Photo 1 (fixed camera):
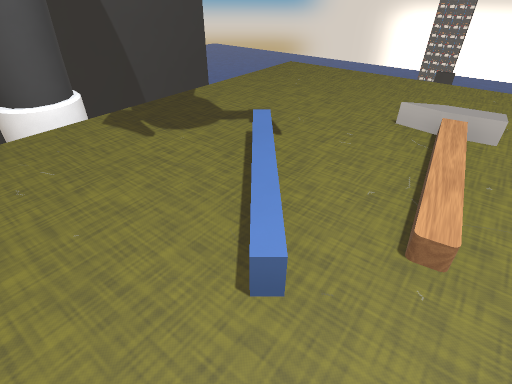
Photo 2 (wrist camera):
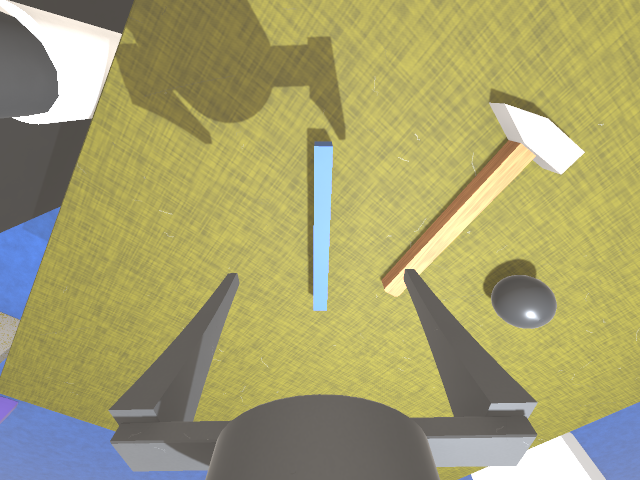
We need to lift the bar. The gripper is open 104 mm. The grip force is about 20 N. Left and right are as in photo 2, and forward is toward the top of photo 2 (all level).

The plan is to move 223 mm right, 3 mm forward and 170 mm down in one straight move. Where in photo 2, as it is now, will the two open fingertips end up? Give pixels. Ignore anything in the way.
[465, 188] and [554, 185]

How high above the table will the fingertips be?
-26 mm

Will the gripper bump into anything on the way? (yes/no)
yes
